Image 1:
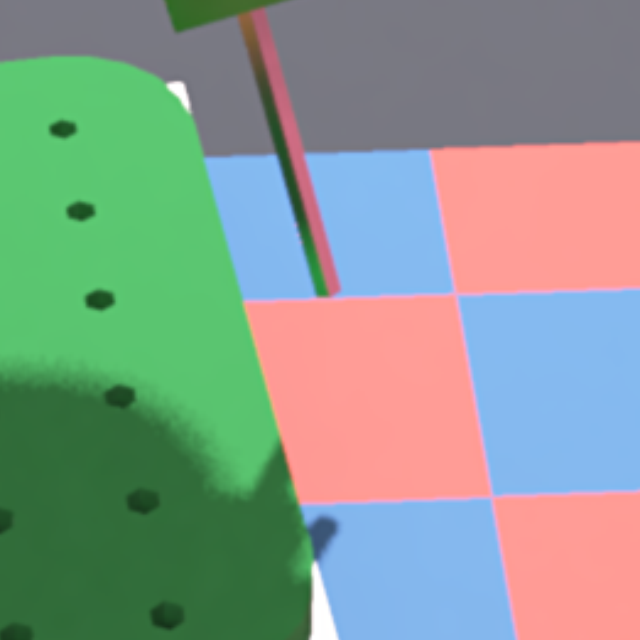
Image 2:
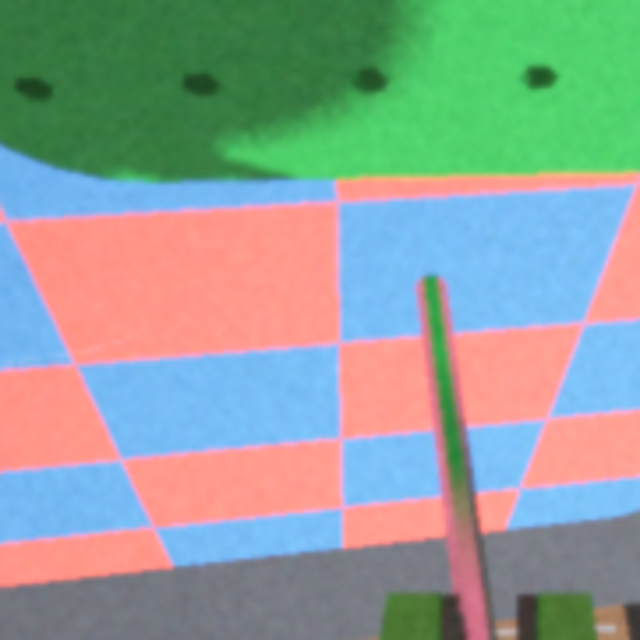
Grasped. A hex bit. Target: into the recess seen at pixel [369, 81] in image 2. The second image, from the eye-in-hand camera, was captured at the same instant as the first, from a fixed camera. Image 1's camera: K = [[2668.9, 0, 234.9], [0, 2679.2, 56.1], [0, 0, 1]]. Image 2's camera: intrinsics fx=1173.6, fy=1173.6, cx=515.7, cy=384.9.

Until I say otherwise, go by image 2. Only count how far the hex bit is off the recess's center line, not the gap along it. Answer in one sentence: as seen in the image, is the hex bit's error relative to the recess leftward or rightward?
Its error is rightward.

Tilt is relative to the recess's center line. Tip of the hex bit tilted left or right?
Left

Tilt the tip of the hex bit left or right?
Right

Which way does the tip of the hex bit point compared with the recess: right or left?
Left

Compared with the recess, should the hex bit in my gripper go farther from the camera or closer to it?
It should go closer to the camera.

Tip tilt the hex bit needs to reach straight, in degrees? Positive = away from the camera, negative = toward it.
-14°

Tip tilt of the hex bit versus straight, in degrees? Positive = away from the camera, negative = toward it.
+14°

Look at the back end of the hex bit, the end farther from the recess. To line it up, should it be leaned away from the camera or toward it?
Away
